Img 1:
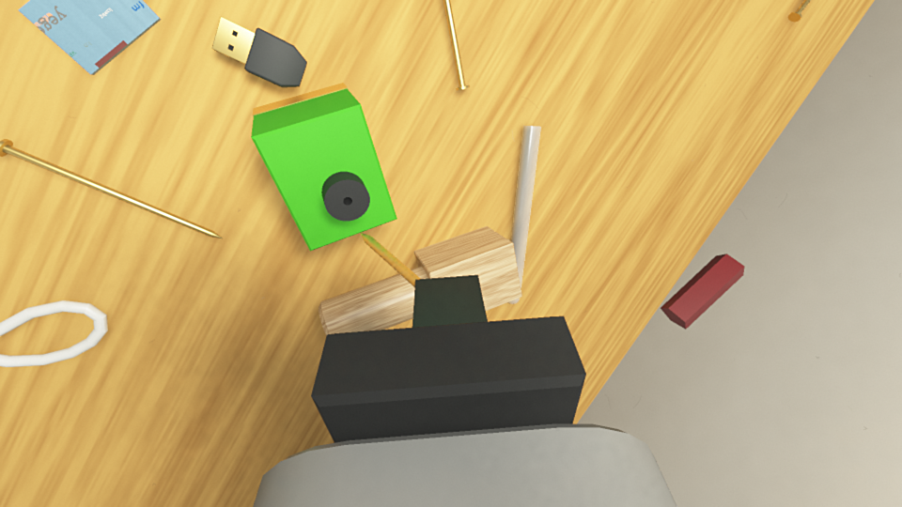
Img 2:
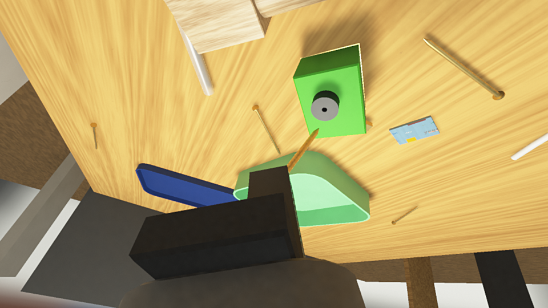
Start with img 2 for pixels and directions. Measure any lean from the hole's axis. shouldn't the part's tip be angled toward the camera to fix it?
no
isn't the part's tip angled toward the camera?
yes
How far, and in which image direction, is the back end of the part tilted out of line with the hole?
16.9° to the left
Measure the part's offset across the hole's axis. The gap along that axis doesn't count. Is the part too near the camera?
Yes
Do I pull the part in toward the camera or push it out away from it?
Push it out away from the camera, 2.0 mm.
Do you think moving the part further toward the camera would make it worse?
Yes
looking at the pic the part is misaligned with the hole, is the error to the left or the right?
to the left
